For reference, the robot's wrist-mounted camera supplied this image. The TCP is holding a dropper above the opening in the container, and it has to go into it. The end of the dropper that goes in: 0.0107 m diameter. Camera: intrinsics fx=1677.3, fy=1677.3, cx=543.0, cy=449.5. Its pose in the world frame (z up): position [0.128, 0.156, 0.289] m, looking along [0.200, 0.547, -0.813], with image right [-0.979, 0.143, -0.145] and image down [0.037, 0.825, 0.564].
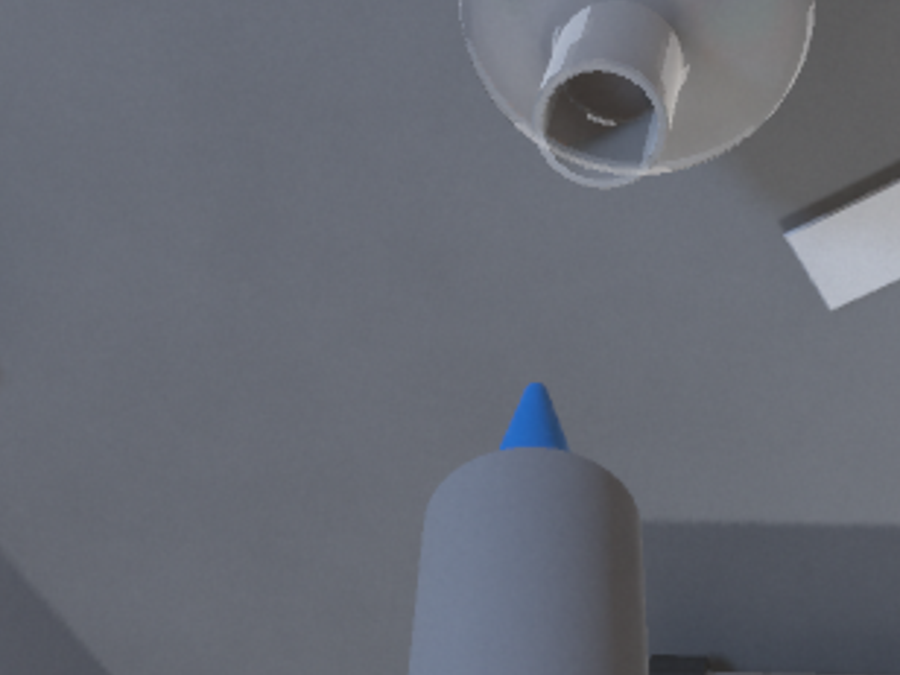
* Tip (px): (536, 391)
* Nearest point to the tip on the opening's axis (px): (535, 347)
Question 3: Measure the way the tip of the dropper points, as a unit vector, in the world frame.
[0.12, -0.09, -0.99]
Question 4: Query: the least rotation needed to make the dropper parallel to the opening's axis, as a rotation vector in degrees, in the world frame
[5, 7, 0]
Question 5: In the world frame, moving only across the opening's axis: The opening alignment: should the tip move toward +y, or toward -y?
-y
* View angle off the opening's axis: 25°
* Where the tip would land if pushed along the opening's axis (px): (599, 164)
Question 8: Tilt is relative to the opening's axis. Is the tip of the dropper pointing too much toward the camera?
Yes
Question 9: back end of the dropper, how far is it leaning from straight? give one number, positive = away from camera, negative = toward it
+2°
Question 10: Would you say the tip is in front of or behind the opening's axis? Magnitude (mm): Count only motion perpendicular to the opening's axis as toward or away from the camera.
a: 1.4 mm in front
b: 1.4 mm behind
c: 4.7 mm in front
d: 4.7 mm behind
d
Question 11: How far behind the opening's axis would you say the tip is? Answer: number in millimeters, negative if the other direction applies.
4.7
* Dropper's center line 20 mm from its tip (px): (532, 532)
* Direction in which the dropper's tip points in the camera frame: [0.01, -0.63, 0.78]
